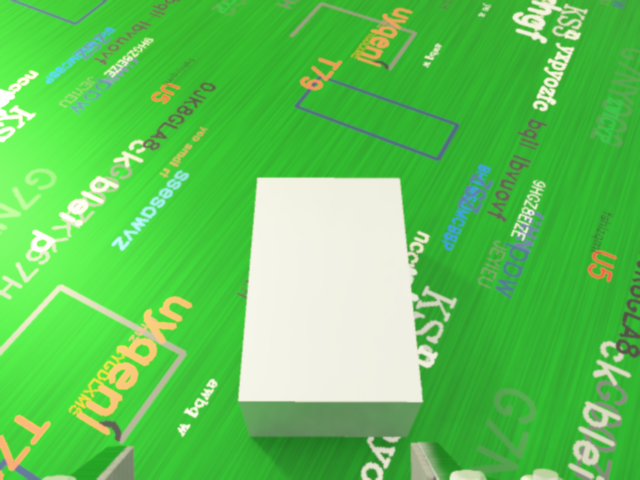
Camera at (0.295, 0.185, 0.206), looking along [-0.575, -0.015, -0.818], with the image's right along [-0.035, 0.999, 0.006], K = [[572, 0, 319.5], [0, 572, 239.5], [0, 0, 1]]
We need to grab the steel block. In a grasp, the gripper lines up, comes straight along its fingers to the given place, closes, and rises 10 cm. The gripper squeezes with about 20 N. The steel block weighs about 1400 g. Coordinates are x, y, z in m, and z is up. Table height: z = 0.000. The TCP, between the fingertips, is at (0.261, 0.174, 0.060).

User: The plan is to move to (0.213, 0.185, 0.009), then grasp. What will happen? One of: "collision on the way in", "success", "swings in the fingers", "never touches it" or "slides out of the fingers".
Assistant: swings in the fingers
